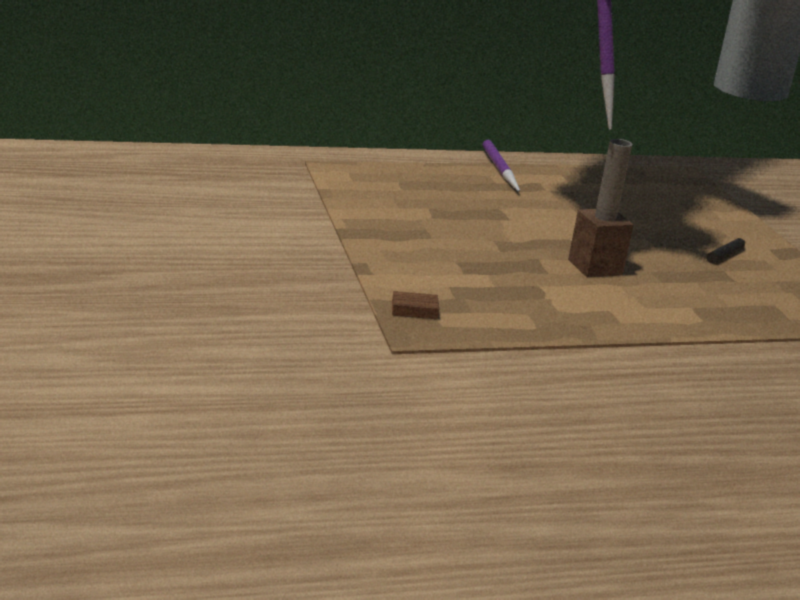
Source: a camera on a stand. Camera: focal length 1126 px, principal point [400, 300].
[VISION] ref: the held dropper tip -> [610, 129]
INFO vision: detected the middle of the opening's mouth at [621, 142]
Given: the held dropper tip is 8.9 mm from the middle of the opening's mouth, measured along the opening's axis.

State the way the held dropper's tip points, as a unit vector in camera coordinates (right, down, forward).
[0.07, 0.99, 0.15]
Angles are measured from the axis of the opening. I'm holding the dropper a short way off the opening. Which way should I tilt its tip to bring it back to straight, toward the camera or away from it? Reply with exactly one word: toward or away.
away
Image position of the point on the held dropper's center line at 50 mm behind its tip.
[605, 36]
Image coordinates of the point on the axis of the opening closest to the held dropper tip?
[624, 127]
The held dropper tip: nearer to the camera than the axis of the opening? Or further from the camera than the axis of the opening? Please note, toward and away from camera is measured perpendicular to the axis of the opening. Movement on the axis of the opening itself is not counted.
nearer
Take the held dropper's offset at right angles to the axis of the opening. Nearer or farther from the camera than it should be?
nearer
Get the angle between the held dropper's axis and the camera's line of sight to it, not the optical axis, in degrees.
89°
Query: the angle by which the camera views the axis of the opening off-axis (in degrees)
72°
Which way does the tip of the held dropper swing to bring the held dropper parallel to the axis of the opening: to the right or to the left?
left
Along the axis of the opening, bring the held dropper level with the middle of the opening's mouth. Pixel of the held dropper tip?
[607, 144]
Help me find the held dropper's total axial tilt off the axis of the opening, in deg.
22°
